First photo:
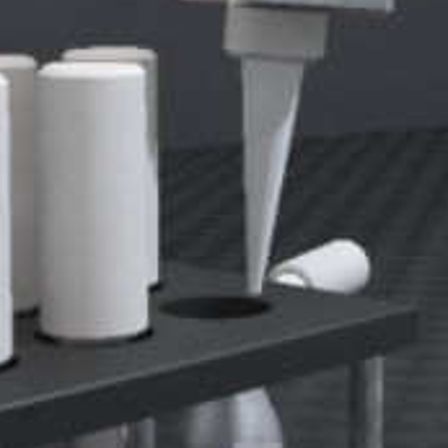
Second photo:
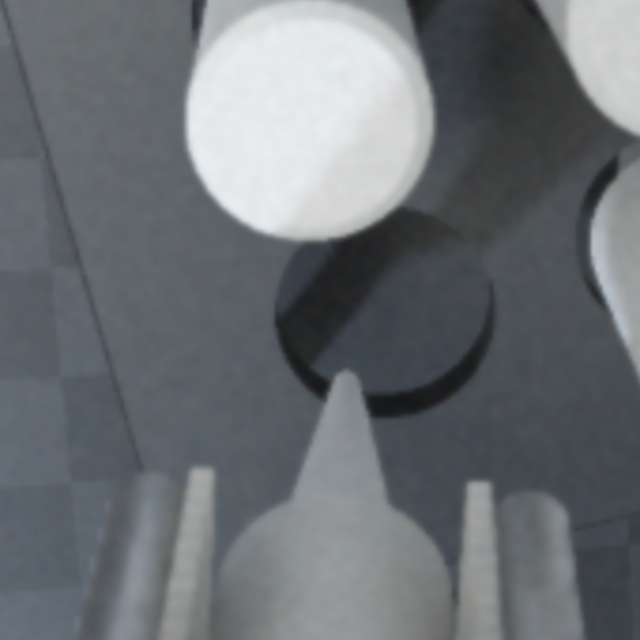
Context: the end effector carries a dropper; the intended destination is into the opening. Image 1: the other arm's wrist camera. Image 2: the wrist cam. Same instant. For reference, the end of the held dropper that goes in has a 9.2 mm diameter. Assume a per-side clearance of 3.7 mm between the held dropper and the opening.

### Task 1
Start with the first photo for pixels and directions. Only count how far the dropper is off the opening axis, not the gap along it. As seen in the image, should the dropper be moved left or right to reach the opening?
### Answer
Left
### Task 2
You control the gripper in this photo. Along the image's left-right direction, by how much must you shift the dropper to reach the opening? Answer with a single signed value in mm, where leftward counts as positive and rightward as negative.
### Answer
+5.6 mm
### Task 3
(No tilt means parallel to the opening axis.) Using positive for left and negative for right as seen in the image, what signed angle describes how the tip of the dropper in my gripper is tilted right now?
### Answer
5.0°
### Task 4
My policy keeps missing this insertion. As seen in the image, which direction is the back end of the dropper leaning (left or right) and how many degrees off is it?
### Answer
Right, 5.0 degrees
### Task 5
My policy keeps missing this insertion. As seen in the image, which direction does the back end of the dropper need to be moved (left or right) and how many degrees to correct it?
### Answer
Left, 5.0 degrees
